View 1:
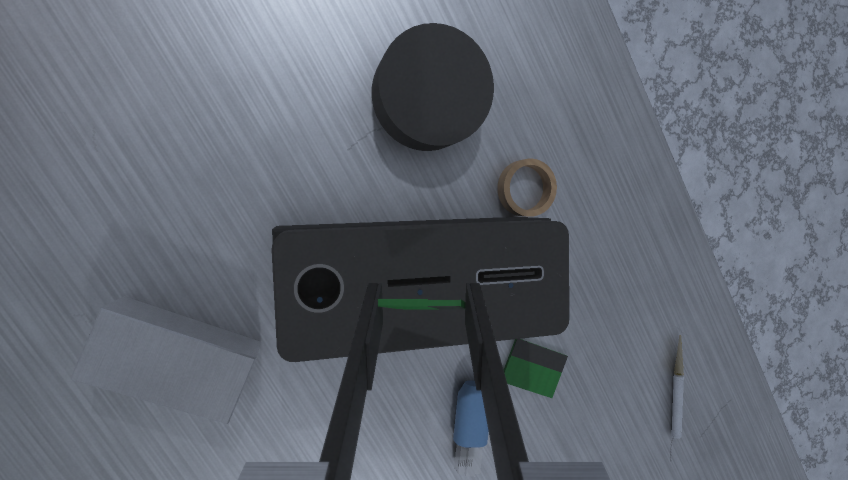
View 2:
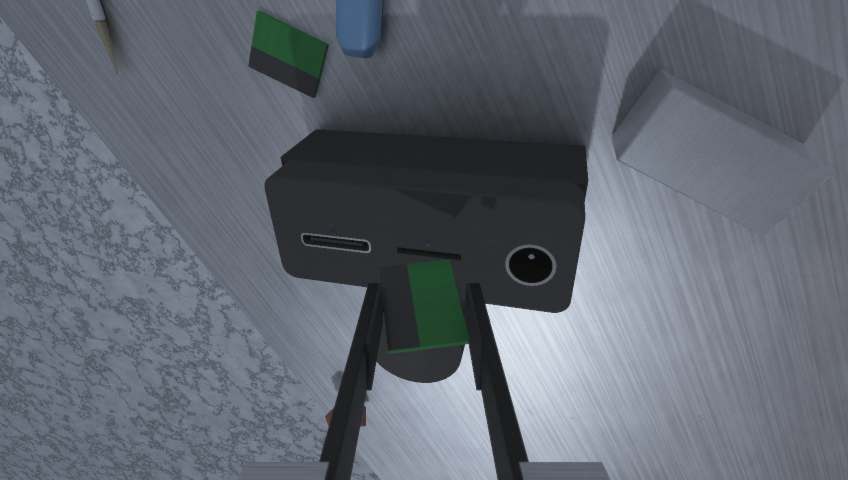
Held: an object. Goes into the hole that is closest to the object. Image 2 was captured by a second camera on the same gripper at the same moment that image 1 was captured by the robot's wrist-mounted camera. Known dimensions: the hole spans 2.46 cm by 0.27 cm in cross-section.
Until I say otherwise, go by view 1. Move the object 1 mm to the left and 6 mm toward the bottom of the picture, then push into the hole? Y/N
No. That move goes the wrong way. Tilt the object's back end 22° to the right and 14° toward the bottom of the picture, pivoting on its leading end. Turn it 3° anticlockwise, as seen from its back end. Shift the object 1 mm to the left and 6 mm toward the top of the picture. Then slide it straight in.
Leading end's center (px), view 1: (433, 306)
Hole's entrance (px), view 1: (419, 281)
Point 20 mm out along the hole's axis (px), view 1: (433, 290)
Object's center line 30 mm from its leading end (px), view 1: (419, 303)
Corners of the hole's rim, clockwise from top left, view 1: (387, 280), (450, 275), (450, 282), (387, 287)
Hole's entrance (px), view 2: (428, 253)
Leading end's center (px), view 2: (414, 264)
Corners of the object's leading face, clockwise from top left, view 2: (378, 266), (449, 259), (449, 263), (379, 270)
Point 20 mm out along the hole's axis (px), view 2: (414, 286)
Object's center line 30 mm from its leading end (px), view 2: (428, 341)
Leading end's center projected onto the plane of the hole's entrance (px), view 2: (426, 239)
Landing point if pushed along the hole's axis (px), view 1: (421, 297)
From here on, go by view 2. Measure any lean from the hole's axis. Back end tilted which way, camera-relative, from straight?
Away from the camera.
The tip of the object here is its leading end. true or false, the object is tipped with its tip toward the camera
true
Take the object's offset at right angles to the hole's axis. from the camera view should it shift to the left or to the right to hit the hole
to the right
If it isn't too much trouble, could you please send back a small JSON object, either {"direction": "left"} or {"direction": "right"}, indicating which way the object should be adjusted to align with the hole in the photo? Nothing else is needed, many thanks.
{"direction": "right"}
